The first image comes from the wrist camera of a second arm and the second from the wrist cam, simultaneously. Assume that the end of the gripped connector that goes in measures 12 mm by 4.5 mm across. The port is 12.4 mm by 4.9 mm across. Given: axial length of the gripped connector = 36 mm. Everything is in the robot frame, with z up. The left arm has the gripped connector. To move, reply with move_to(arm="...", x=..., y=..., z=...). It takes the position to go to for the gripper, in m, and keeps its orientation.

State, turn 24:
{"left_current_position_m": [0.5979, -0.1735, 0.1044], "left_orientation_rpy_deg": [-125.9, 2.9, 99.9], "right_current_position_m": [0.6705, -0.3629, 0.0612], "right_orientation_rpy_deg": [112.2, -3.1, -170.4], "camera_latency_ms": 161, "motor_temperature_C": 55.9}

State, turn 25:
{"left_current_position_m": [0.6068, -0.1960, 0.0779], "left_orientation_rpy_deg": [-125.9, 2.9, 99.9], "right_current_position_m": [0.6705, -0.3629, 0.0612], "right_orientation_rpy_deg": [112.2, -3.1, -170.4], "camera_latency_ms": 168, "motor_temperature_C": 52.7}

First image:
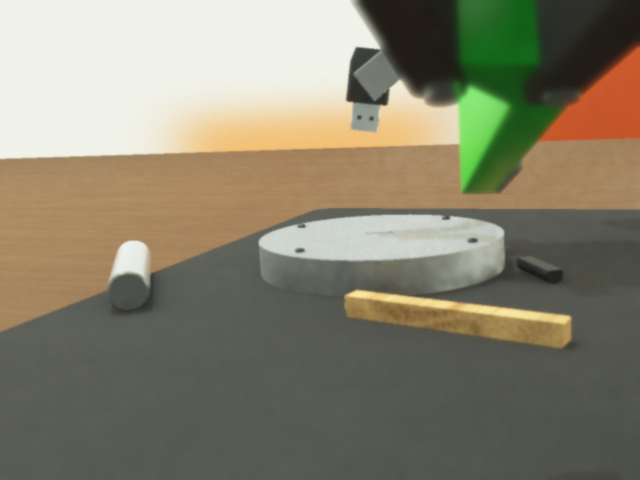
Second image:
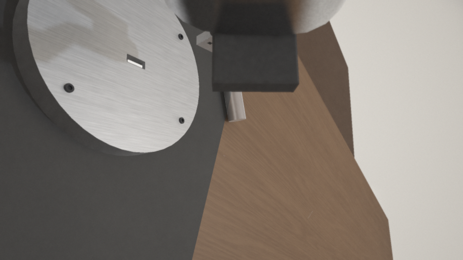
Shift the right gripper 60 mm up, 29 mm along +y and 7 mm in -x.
move_to(arm="right", x=0.6635, y=-0.3339, z=0.1212)

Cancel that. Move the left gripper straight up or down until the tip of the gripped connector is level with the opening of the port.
move_to(arm="left", x=0.6068, y=-0.1960, z=0.0328)
